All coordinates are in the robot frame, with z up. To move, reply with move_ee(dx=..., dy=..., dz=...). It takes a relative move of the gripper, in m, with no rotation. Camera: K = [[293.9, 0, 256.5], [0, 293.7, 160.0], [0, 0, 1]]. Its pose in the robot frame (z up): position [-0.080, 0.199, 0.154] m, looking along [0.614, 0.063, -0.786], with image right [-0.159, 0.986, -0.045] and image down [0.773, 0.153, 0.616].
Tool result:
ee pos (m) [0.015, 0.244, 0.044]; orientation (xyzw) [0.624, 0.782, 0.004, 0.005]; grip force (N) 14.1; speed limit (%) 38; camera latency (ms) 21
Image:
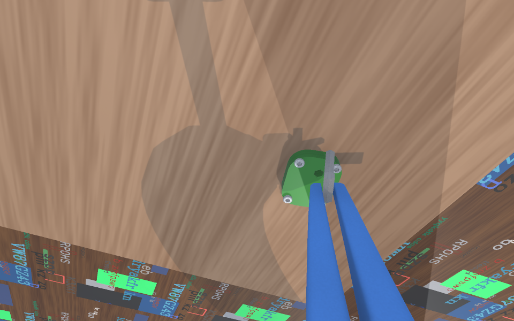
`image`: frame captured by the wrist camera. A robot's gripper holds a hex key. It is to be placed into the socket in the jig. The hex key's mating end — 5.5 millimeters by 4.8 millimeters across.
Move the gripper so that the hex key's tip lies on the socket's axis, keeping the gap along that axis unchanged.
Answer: move_ee(dx=0.022, dy=0.001, dz=0.000)
